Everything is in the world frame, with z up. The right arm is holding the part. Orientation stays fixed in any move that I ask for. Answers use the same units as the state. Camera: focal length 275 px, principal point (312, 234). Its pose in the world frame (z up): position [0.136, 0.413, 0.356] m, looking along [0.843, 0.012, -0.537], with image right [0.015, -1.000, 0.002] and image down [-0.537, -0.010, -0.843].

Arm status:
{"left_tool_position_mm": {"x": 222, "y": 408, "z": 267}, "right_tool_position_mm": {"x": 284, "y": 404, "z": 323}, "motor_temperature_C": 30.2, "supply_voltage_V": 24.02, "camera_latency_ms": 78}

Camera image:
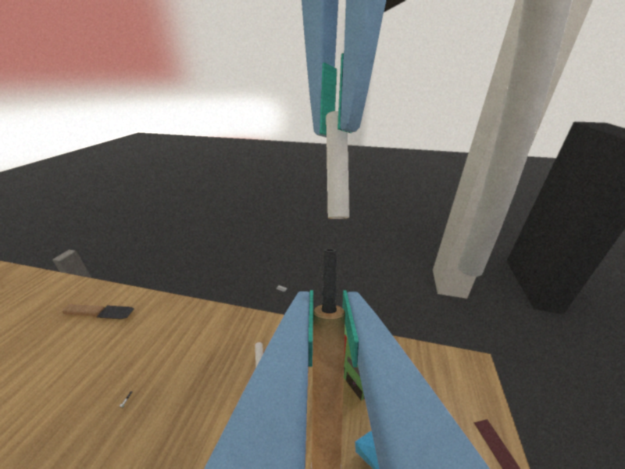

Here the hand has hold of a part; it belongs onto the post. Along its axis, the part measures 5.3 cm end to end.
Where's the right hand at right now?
{"x": 284, "y": 404, "z": 323}

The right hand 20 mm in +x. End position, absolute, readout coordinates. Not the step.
{"x": 304, "y": 404, "z": 323}

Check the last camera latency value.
78 ms
